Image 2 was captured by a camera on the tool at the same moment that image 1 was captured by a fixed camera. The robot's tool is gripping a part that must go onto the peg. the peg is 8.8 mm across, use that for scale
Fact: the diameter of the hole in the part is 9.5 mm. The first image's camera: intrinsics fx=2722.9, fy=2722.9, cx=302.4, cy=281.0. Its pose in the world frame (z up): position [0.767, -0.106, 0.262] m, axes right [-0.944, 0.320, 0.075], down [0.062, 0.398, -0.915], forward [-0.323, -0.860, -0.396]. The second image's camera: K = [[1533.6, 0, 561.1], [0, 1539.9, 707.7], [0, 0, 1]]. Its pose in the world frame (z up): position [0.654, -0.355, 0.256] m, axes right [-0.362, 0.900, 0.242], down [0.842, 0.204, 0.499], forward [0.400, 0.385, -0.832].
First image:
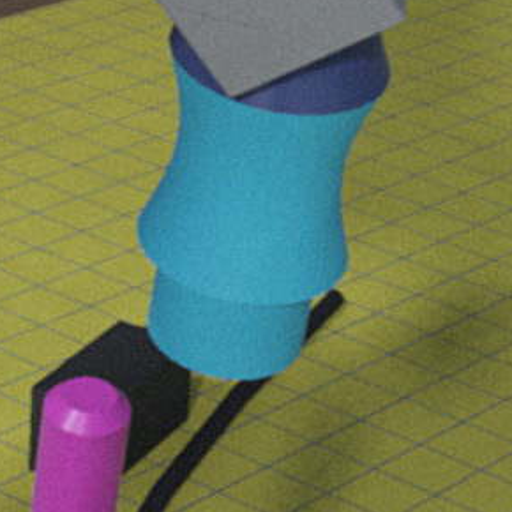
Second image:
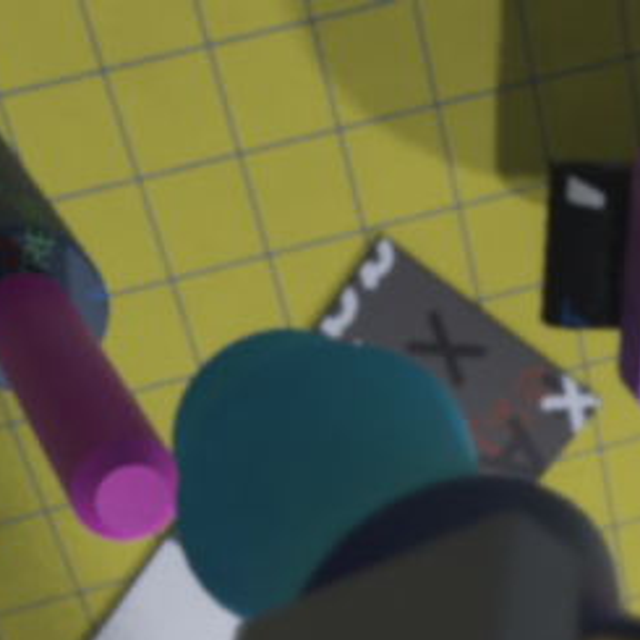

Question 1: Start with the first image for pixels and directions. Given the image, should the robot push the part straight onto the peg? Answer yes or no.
No. Tilt the part's back end 2° to the near side, pivoting on its leading end. Move the part 12.3 mm left and 0.6 mm to the far side. Then guide it straight on.
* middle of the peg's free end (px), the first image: (89, 395)
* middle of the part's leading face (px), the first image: (224, 333)
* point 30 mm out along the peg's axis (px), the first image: (122, 150)
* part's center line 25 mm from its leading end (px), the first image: (267, 118)
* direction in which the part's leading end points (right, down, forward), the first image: [-0.18, 0.81, 0.56]
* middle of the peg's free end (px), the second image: (133, 499)
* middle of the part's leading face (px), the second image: (278, 433)
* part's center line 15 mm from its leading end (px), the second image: (351, 521)
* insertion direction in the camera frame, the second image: [-0.46, -0.53, 0.71]
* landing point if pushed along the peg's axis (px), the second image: (232, 374)
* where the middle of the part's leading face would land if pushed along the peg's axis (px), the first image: (210, 417)
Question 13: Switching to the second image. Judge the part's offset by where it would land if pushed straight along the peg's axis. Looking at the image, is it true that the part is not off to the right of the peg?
No
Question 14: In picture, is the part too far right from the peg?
Yes
